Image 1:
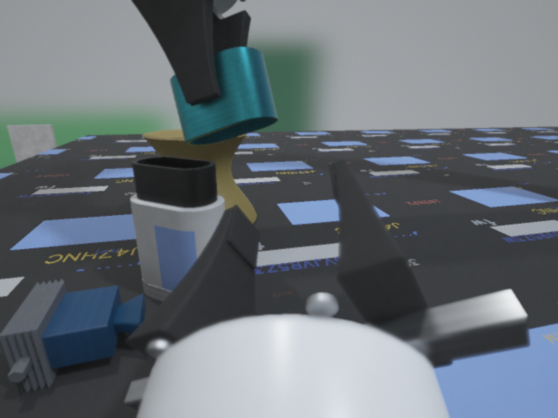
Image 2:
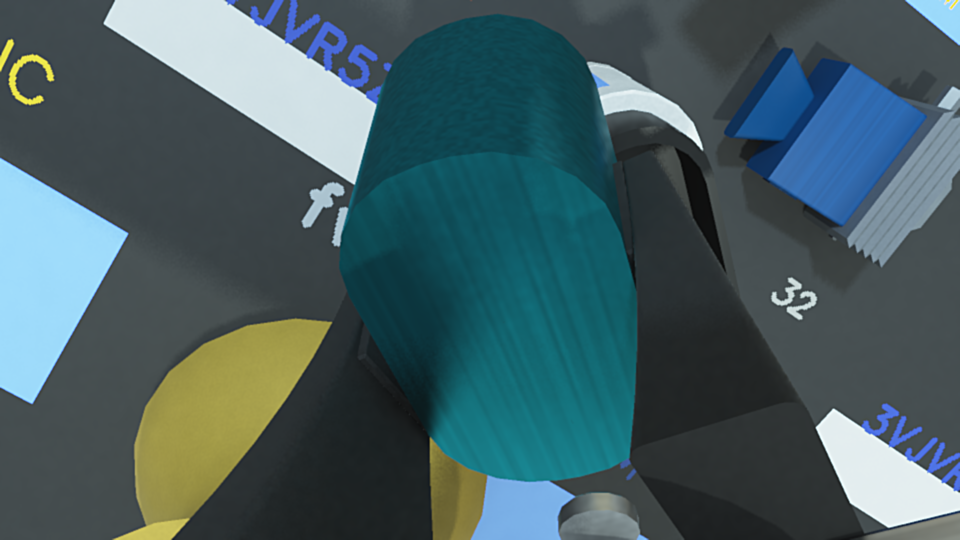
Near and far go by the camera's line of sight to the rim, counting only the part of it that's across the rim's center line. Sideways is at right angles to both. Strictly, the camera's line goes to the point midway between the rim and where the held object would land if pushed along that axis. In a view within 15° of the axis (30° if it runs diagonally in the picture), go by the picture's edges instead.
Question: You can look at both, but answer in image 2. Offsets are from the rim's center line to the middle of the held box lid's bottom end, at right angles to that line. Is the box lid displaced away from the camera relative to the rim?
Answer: No
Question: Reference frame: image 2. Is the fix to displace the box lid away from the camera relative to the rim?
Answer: Yes
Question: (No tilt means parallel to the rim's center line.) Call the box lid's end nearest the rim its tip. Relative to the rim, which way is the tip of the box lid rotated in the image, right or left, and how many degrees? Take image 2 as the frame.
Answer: Right, 12 degrees
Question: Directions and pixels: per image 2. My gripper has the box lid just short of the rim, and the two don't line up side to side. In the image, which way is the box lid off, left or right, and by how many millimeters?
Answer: Left, 15 mm
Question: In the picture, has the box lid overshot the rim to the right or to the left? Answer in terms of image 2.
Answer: It has overshot to the left.
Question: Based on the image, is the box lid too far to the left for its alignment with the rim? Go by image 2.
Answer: Yes
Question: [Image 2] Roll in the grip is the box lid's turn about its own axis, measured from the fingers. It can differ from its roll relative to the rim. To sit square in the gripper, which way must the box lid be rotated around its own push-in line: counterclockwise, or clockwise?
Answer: It must be rotated counterclockwise, by 11 degrees.
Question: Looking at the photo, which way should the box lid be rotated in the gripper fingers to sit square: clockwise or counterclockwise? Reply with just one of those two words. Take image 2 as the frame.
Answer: counterclockwise
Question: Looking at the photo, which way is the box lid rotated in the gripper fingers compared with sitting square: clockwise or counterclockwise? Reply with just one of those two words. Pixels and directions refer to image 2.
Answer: clockwise
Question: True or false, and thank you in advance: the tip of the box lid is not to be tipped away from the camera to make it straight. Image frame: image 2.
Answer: False
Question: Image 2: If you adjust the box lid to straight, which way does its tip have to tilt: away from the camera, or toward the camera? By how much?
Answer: Away from the camera, 17 degrees
